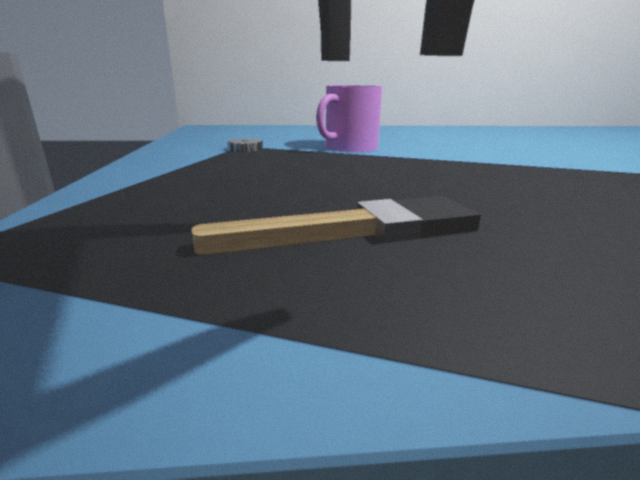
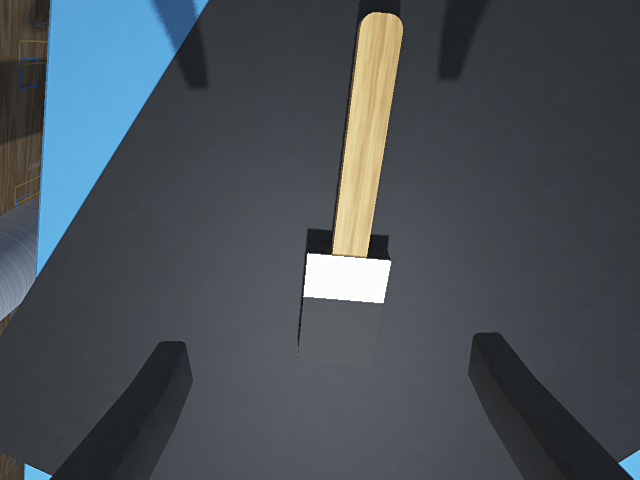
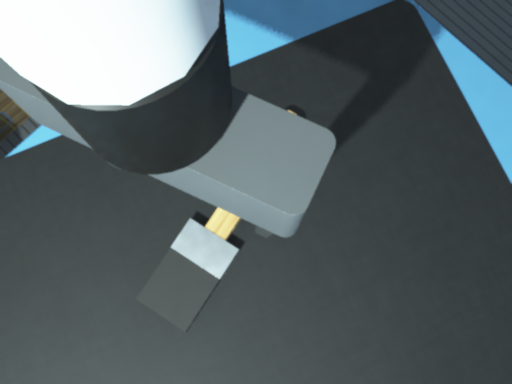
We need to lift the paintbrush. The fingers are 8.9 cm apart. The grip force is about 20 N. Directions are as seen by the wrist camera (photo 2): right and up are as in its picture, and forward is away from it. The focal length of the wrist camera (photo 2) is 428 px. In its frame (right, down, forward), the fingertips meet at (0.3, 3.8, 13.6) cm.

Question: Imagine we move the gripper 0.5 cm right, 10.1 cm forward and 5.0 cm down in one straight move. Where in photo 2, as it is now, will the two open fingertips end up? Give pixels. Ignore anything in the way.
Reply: (254, 401) and (415, 397)

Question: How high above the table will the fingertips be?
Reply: 3.3 cm

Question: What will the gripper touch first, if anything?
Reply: Nothing

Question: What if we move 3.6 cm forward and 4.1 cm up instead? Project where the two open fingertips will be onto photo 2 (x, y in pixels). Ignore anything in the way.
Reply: (216, 236) and (438, 229)

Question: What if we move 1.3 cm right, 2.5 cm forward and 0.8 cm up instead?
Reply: (243, 323) and (481, 317)
